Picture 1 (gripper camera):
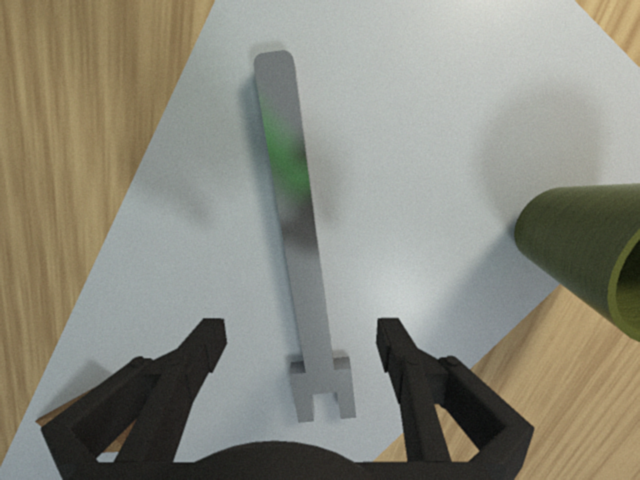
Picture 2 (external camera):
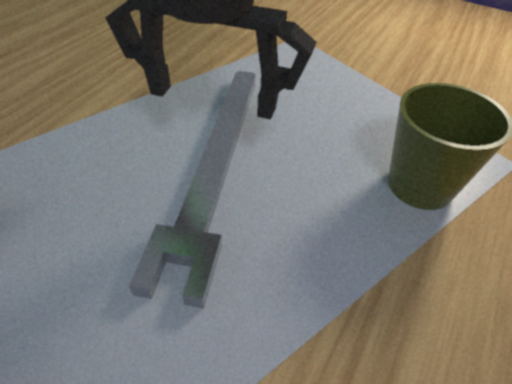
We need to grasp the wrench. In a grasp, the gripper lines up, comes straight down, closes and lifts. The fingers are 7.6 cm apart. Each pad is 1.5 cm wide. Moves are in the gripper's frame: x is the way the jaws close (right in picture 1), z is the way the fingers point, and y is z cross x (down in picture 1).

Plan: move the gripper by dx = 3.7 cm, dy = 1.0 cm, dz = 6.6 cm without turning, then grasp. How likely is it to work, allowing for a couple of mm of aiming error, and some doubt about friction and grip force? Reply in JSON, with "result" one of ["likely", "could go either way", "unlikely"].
{"result": "unlikely"}

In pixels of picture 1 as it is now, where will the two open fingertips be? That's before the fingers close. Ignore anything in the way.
(306, 286) and (407, 286)
